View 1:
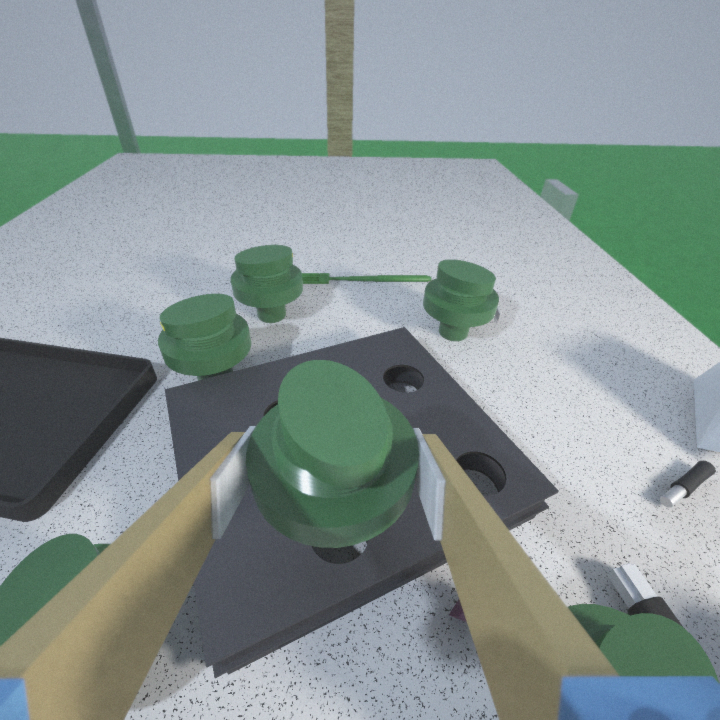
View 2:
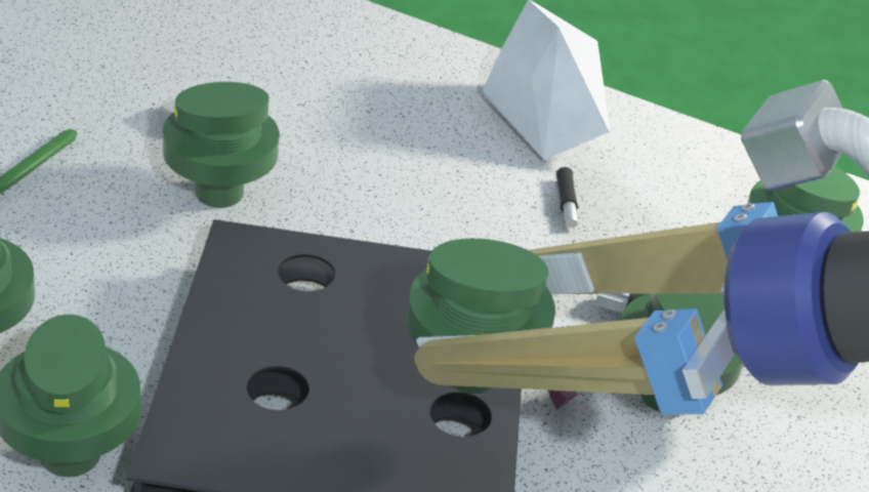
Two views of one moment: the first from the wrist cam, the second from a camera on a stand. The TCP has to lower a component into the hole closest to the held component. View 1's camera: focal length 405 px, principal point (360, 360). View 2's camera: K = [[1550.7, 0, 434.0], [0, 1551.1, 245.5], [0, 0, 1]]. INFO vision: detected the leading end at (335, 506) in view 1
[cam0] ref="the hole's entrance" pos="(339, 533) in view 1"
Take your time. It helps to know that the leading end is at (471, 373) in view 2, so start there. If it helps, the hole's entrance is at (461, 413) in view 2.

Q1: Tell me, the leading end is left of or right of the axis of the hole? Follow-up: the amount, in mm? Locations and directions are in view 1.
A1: 1.4 mm left
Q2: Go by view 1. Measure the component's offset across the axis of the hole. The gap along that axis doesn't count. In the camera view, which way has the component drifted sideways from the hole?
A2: To the left
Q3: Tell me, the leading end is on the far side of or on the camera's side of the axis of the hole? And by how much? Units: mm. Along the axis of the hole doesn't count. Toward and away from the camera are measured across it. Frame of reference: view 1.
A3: 1.9 mm to the camera's side
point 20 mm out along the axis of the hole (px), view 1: (339, 509)
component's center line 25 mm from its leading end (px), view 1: (334, 470)
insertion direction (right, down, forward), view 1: [-0.03, 0.77, 0.64]
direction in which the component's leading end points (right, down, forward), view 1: [-0.02, 0.77, 0.64]
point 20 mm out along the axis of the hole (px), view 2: (466, 379)
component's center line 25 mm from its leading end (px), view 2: (478, 328)
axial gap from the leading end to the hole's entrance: 25.6 mm
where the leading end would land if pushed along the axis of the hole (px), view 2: (463, 417)
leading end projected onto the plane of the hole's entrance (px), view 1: (336, 537)
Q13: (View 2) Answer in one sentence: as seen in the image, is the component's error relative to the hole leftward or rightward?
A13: Its error is rightward.
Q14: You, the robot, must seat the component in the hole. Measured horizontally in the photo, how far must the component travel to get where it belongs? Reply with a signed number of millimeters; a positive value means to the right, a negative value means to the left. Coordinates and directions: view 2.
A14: -1.3 mm
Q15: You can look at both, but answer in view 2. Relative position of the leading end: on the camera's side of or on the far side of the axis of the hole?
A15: camera's side
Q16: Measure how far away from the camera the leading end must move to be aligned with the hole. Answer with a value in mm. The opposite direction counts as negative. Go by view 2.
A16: 2.0
